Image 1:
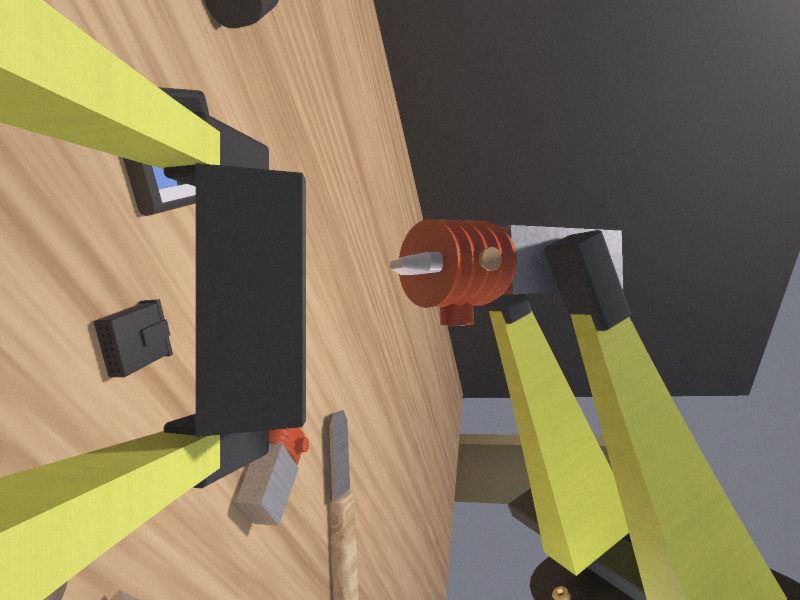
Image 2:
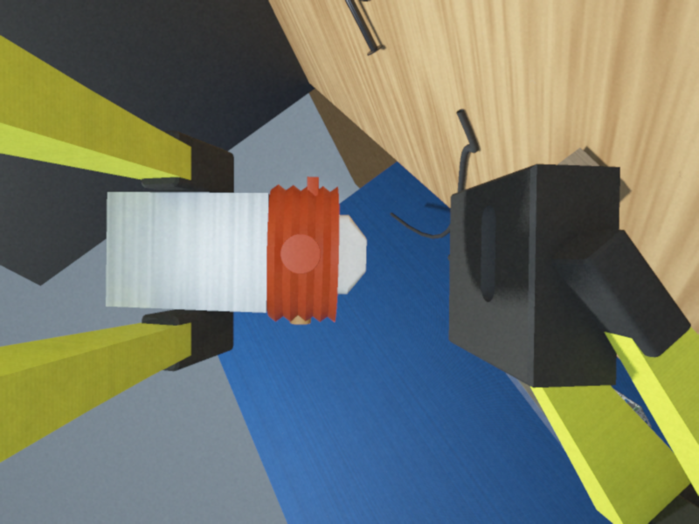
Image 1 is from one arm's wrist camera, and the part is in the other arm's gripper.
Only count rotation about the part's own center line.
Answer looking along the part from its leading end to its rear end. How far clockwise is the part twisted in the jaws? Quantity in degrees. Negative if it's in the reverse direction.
0
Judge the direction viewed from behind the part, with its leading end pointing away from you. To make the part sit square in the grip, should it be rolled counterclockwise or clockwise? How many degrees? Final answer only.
0°
